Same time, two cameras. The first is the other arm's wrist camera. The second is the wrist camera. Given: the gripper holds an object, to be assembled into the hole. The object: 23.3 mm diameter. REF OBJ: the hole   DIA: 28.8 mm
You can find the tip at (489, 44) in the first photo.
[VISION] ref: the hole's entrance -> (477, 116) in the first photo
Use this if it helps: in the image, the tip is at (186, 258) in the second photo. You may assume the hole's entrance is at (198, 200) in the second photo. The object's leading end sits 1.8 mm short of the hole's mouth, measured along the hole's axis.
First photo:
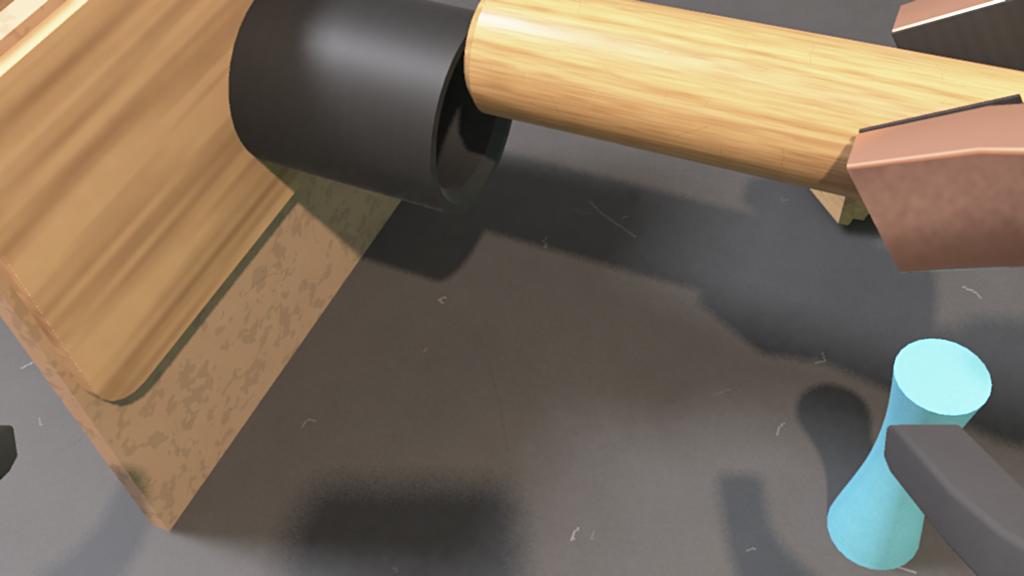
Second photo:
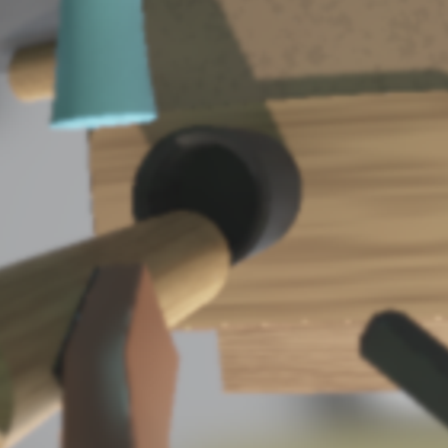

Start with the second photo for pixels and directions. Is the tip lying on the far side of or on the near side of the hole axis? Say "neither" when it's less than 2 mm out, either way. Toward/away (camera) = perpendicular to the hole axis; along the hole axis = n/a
Far side
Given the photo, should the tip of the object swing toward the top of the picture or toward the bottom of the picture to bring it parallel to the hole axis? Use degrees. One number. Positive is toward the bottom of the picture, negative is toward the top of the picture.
1
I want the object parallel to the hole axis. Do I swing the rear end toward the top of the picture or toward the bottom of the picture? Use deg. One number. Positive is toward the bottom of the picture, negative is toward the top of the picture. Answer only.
-1
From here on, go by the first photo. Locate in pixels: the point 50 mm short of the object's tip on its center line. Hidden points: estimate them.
(774, 103)
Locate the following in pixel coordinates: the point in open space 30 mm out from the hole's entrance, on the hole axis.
(632, 155)
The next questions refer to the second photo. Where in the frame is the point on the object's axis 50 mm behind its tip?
(102, 299)
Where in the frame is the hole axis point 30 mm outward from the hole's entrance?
(154, 209)
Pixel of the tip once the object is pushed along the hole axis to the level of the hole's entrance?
(188, 257)
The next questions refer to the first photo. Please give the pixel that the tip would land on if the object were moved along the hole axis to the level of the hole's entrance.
(479, 42)
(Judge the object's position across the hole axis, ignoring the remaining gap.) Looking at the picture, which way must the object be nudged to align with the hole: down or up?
Down
